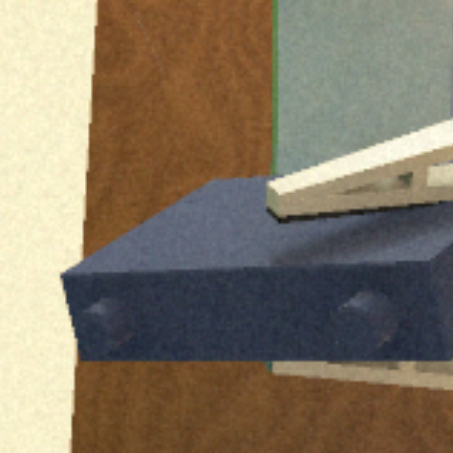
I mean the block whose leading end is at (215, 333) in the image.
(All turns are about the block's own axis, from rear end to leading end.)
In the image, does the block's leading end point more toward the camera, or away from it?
Toward

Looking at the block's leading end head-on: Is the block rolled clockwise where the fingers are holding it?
No

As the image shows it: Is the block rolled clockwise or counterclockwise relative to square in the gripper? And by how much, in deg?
Counterclockwise, 16°

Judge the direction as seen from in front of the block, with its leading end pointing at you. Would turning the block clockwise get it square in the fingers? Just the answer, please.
Yes
